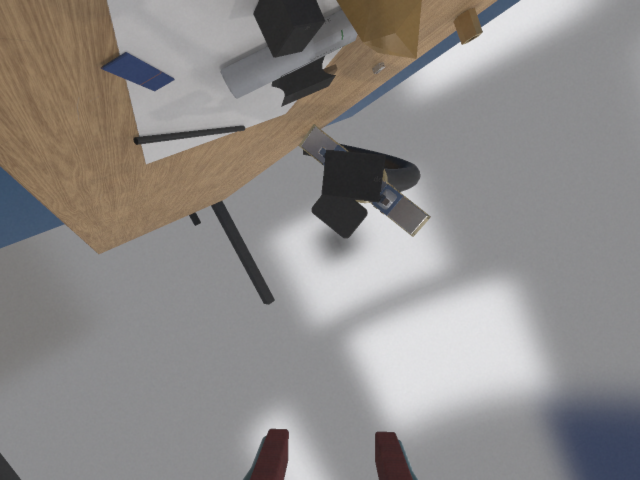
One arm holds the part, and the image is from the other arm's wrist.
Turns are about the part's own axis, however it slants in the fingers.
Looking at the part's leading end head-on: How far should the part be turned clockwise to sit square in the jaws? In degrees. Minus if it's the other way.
+32
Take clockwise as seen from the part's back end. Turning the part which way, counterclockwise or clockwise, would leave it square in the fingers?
counterclockwise
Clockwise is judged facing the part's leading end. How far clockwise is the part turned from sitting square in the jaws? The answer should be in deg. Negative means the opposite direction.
-32
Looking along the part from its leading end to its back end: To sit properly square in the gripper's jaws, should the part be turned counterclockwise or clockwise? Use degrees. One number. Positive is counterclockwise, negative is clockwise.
-32
